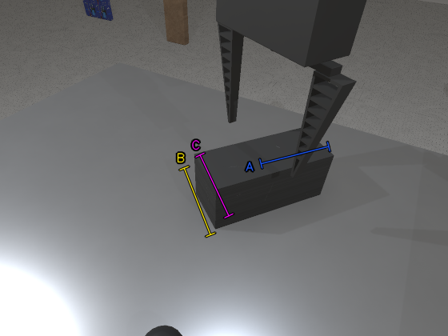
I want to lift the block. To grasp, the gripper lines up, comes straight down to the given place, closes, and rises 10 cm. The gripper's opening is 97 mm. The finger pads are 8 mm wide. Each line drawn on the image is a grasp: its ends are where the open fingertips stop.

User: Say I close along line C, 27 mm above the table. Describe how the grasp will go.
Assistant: It's held firmly, and lifts cleanly.
